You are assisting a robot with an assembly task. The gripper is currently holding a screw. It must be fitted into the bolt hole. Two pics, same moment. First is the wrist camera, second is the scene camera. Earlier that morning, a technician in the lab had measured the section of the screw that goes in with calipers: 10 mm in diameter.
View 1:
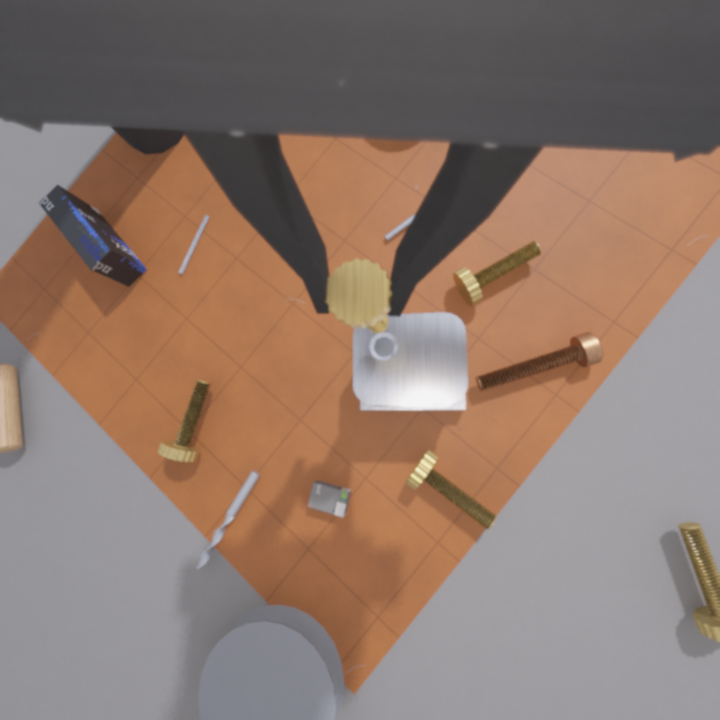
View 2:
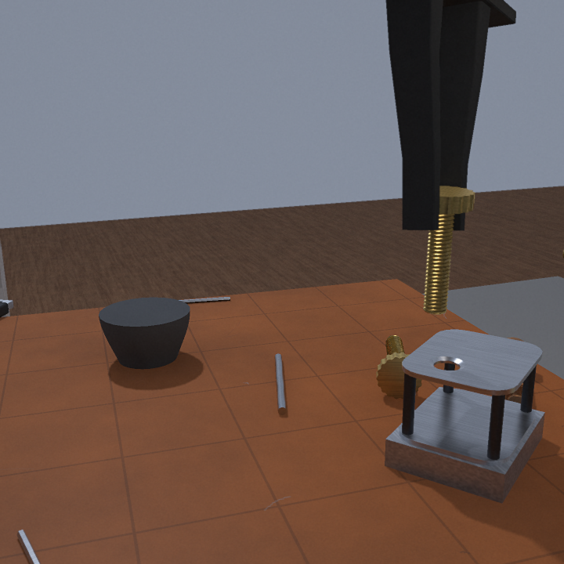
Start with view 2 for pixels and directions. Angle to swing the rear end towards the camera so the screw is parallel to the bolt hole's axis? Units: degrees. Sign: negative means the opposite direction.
-2

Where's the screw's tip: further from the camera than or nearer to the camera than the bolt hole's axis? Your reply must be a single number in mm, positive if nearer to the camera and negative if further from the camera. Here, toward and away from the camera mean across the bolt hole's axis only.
-2.2

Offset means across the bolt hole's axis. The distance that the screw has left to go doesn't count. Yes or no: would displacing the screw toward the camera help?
Yes

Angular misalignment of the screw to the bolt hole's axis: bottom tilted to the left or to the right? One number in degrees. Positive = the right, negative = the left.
-1

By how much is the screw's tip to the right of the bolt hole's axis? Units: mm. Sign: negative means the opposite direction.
-6.3

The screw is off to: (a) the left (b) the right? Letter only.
a
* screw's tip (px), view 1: (378, 323)
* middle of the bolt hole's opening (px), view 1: (383, 346)
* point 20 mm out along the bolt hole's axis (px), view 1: (379, 338)
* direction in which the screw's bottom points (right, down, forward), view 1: [0.17, 0.13, 0.98]
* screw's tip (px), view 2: (434, 310)
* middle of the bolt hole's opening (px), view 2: (447, 363)
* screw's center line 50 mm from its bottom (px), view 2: (443, 192)
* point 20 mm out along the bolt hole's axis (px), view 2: (449, 318)
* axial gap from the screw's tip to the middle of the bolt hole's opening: 22.4 mm
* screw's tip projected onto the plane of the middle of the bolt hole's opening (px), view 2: (432, 360)
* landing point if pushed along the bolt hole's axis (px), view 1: (383, 333)
